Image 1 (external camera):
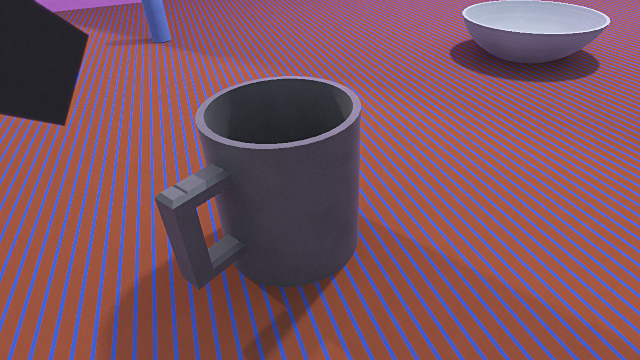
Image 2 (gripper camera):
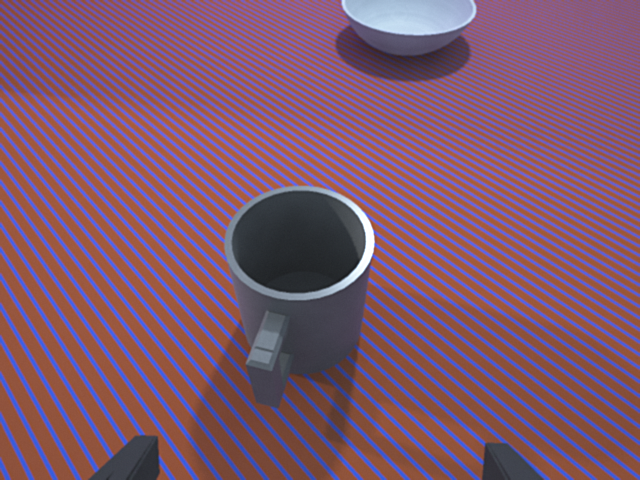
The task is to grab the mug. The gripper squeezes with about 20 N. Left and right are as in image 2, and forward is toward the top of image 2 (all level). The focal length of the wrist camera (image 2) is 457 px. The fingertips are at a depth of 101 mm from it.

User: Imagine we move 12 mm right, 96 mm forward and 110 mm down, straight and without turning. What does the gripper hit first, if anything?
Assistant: The mug

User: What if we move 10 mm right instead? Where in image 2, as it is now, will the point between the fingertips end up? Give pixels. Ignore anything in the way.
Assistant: (365, 458)

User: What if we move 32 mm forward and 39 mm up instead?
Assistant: (321, 235)

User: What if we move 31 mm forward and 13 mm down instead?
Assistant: (320, 355)

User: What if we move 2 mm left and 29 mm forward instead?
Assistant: (314, 339)

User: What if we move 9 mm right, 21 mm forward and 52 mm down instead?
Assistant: (345, 434)
